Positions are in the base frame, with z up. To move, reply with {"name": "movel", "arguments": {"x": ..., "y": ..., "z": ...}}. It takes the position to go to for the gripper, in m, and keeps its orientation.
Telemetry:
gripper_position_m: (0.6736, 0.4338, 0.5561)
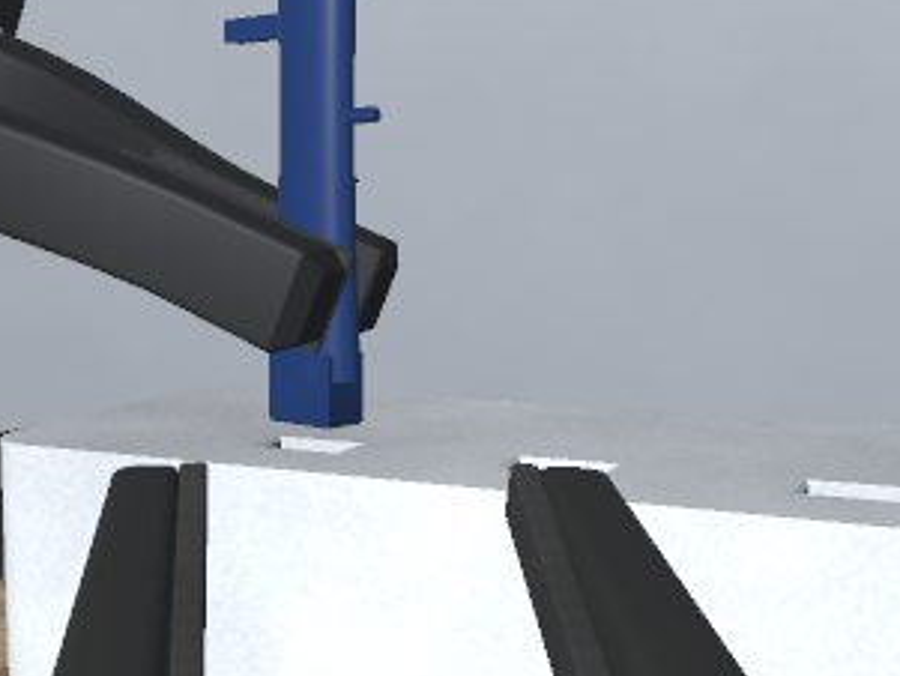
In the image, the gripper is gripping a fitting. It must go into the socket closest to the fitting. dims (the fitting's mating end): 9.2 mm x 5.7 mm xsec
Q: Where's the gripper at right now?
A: (0.6736, 0.4338, 0.5561)
